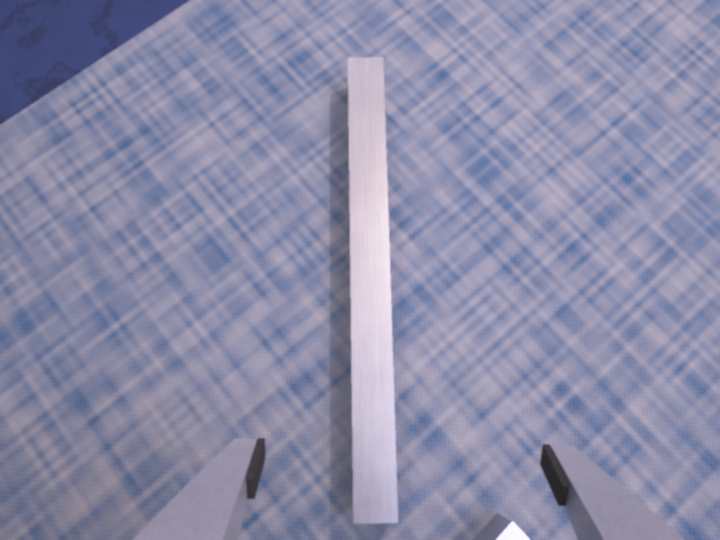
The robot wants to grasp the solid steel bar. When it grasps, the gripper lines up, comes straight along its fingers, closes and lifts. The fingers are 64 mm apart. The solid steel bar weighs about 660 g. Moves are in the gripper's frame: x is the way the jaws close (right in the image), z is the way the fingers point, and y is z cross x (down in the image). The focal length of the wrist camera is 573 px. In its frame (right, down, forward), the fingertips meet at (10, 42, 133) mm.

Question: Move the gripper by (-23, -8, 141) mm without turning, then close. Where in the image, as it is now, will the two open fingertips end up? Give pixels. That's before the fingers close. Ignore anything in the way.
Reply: (267, 244) and (406, 247)

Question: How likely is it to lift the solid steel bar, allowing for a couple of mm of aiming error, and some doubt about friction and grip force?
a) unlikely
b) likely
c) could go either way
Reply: b

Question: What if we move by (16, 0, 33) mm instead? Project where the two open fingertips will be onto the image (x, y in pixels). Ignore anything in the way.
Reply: (341, 378) and (565, 383)

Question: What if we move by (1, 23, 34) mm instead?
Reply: (291, 441) and (503, 446)

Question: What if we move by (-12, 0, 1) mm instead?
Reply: (213, 443) and (486, 449)

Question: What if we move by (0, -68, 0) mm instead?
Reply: (253, 154) and (581, 160)
